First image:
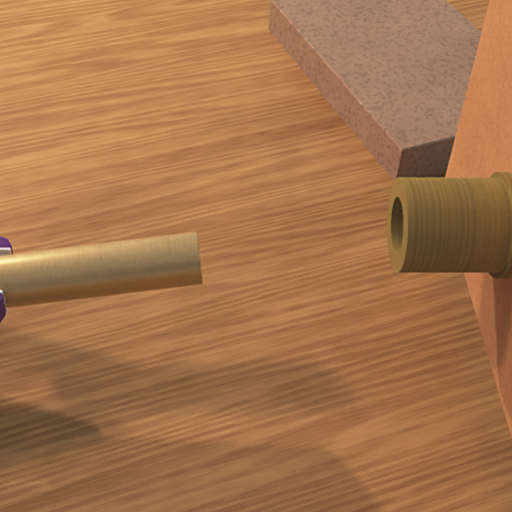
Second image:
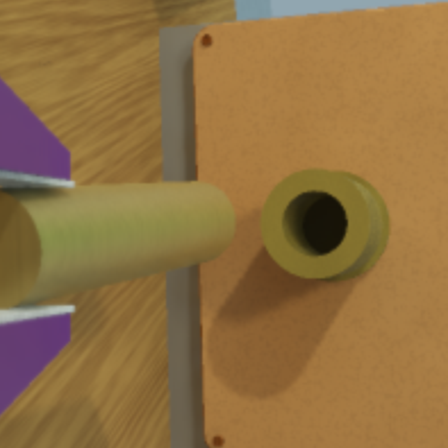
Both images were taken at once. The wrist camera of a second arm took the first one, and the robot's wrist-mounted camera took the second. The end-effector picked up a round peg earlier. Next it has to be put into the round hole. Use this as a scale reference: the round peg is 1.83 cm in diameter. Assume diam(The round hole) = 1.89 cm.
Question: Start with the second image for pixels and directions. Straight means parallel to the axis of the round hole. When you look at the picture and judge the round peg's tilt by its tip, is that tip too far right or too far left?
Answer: The tip is too far right.
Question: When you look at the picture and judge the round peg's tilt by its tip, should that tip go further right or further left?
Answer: The tip should go further left.
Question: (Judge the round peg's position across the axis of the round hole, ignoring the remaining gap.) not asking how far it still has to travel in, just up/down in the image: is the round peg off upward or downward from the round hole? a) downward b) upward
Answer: a
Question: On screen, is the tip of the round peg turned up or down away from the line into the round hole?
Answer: up
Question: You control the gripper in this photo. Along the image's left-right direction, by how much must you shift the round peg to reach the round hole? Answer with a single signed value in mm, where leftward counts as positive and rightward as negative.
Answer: -14.8 mm
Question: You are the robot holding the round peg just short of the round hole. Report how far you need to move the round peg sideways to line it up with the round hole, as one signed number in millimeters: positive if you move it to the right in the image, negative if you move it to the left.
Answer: +14.8 mm
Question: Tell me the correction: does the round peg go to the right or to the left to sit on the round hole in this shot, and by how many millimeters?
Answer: To the right, 14.8 millimeters
